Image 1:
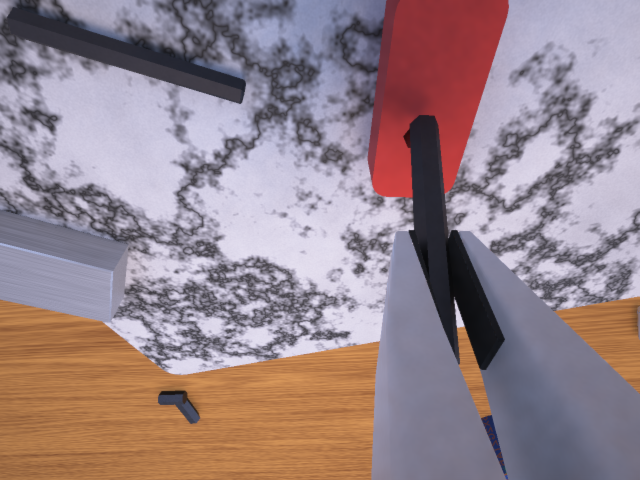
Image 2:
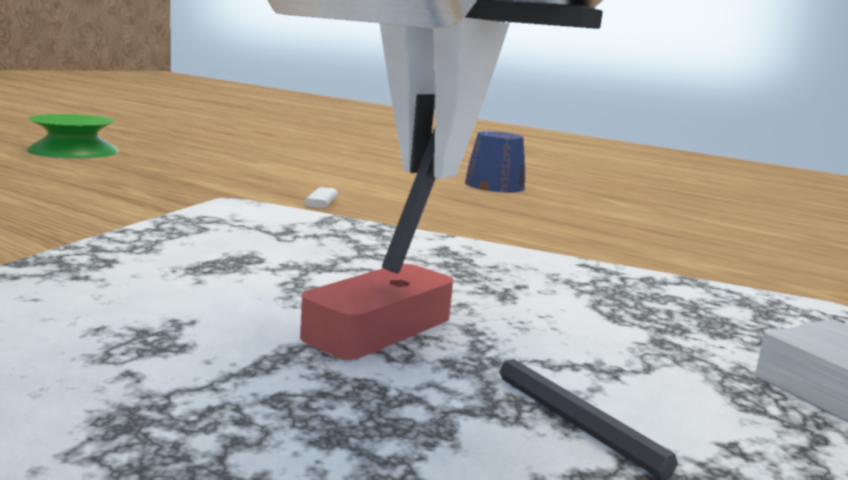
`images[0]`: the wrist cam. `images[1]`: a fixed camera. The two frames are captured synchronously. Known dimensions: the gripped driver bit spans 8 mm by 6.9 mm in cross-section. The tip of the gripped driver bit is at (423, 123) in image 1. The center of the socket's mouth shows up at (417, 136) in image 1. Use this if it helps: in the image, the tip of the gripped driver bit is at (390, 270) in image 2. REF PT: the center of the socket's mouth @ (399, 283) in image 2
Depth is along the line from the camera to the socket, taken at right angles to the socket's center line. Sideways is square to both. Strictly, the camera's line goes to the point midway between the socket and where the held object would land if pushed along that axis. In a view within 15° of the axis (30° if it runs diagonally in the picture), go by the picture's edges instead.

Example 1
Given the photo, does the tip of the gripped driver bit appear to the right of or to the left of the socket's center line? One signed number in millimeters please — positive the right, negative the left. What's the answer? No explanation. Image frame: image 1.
3.2

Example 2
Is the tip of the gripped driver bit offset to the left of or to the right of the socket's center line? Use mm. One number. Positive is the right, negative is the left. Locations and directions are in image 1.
3.2

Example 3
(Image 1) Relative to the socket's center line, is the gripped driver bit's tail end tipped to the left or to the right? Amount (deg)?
14.9° left

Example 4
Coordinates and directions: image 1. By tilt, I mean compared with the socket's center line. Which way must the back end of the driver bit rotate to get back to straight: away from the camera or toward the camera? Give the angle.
Toward the camera, 15.1°

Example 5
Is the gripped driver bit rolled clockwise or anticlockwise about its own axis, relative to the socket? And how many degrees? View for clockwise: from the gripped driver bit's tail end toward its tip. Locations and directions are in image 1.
1.0° anticlockwise

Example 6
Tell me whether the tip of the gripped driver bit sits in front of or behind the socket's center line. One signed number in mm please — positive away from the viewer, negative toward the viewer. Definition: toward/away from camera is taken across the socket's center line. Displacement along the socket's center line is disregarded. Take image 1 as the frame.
-6.6

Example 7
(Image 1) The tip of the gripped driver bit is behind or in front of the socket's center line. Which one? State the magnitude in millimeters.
6.6 mm in front
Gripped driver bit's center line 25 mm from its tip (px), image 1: (428, 198)
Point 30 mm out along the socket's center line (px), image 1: (441, 192)
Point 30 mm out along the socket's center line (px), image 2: (405, 205)
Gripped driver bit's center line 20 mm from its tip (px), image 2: (409, 219)
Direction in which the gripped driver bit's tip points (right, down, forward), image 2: [-0.36, 0.93, 0.02]
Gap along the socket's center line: 6.7 mm
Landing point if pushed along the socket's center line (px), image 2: (388, 288)
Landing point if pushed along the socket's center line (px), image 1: (418, 113)

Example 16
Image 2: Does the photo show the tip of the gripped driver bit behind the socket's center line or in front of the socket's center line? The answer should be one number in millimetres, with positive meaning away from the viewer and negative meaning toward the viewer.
-6.3
